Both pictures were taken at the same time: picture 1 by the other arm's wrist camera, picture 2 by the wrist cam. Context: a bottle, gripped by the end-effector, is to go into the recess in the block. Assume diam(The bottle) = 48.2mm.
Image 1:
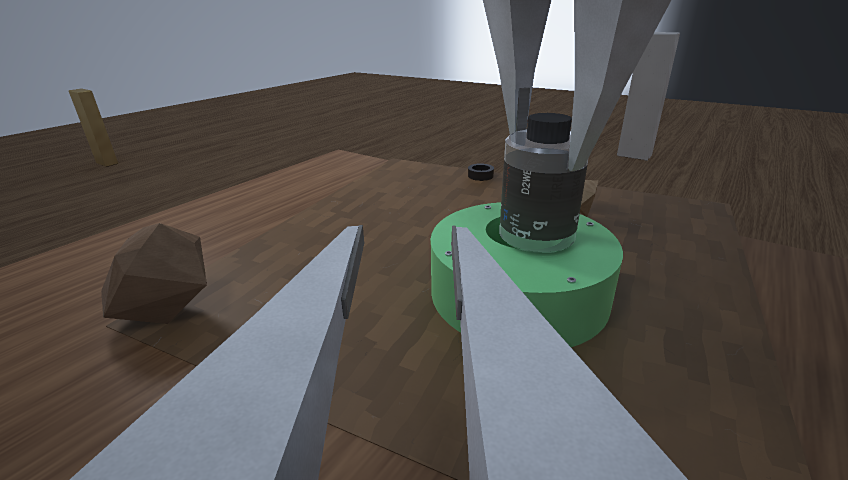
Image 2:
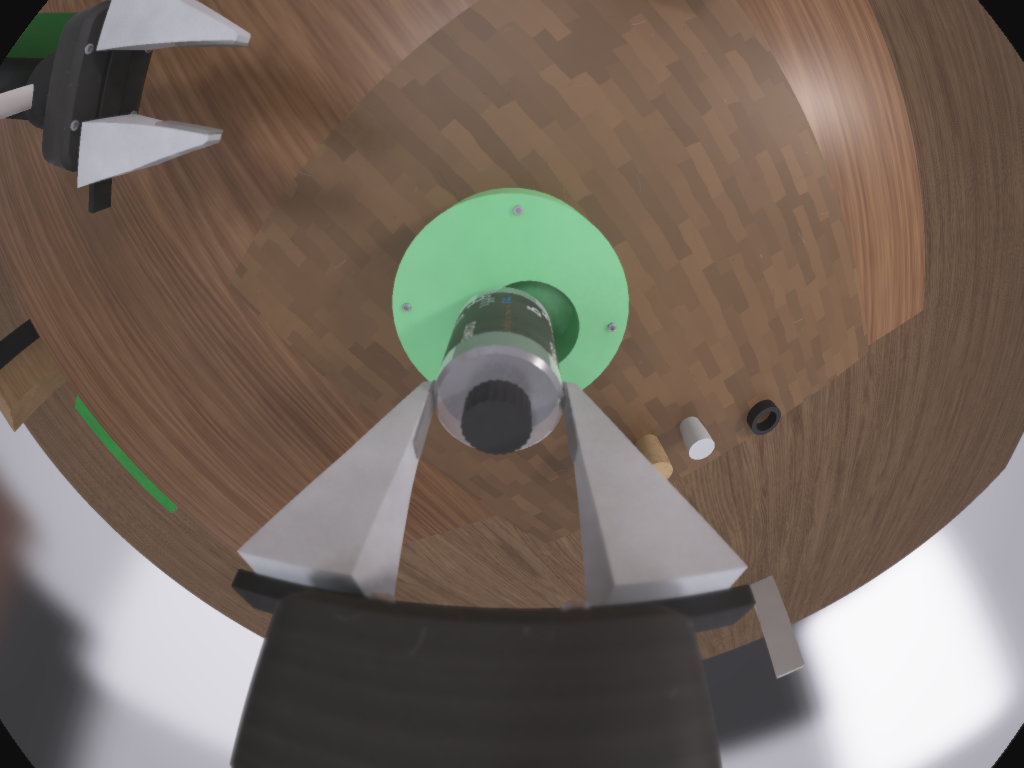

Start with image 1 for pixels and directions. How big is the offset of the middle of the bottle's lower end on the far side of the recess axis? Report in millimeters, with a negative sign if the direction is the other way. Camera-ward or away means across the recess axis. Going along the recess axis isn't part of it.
-9.7
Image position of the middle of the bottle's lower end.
(536, 236)
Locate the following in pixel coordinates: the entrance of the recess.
(524, 230)
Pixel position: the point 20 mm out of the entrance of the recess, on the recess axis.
(526, 203)
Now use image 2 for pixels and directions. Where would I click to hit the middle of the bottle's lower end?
(503, 330)
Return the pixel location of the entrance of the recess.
(528, 329)
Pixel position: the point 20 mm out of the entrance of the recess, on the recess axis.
(529, 347)
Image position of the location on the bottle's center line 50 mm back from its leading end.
(499, 385)
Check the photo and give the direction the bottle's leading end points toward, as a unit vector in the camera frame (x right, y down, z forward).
[0.01, -0.57, 0.82]
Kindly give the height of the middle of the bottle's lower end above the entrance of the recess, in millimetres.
1.7 mm
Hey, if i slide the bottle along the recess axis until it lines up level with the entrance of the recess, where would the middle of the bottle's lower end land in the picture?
(503, 329)
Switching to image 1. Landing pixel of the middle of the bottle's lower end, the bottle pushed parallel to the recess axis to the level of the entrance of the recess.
(536, 238)
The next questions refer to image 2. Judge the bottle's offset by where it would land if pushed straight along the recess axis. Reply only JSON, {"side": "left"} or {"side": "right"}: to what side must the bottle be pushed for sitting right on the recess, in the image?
{"side": "right"}
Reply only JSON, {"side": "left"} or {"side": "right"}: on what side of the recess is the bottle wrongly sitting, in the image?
{"side": "left"}
